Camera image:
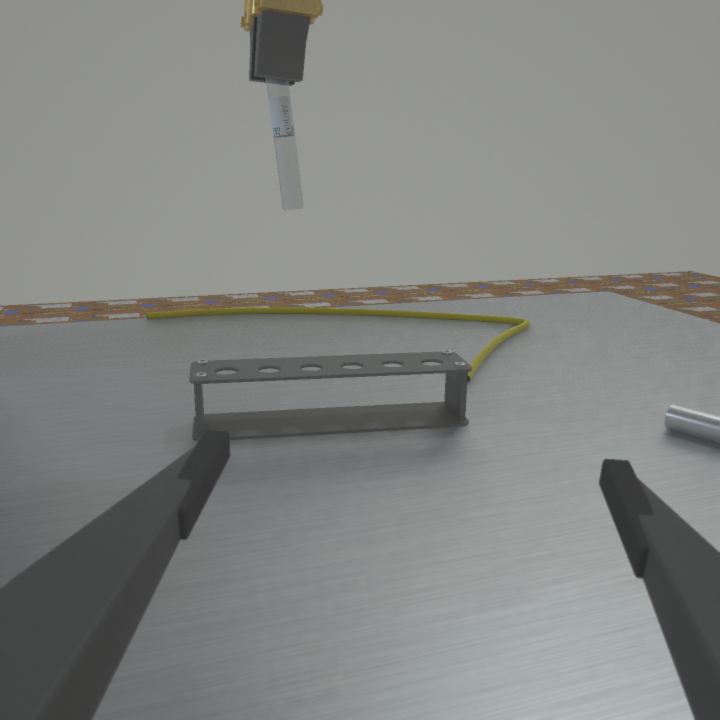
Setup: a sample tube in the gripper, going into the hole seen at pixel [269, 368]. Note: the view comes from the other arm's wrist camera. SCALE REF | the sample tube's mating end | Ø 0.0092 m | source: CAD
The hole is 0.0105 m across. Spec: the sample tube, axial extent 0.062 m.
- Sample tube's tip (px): (293, 209)
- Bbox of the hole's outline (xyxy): [257, 365, 280, 372]
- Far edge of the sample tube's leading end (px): (293, 209)
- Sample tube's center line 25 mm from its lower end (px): (285, 149)
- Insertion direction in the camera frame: [-0.01, 0.96, 0.28]
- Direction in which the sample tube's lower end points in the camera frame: [0.11, 0.97, 0.22]
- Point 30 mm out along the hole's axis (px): (267, 306)
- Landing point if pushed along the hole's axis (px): (295, 373)
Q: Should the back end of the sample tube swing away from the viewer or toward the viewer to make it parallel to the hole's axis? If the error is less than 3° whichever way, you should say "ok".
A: Toward
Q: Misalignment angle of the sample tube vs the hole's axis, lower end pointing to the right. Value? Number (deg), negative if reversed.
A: 6.6
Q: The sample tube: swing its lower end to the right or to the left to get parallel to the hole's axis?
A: Left
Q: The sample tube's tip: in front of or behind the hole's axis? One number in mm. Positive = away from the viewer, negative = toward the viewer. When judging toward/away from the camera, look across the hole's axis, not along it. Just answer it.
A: -8.1
